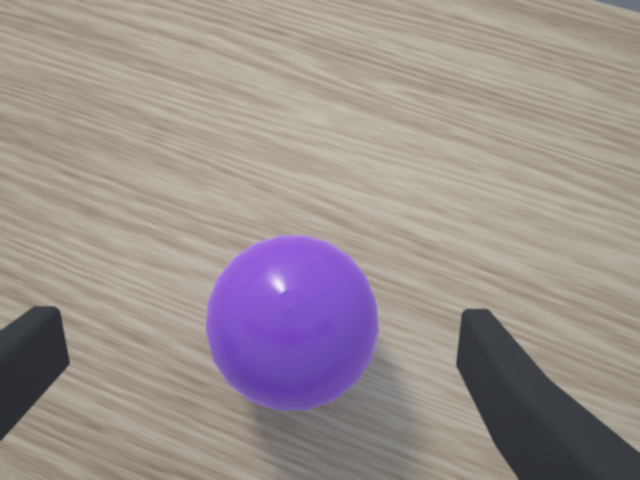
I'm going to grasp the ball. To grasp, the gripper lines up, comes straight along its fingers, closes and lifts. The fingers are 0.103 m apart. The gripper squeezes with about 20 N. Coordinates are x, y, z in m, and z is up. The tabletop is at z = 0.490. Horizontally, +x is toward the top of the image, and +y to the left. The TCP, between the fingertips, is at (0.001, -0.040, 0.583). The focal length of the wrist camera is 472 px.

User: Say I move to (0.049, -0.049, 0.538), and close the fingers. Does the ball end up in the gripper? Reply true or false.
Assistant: false
